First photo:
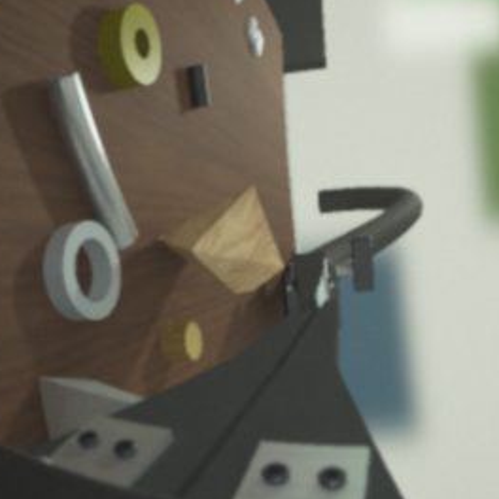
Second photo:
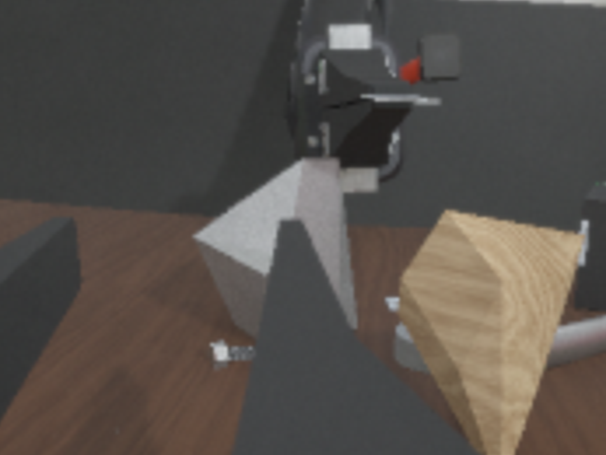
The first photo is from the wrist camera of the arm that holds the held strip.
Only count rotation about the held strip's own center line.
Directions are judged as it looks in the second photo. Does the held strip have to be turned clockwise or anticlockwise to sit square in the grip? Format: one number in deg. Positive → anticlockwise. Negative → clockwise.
4
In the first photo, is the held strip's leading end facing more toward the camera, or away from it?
Away
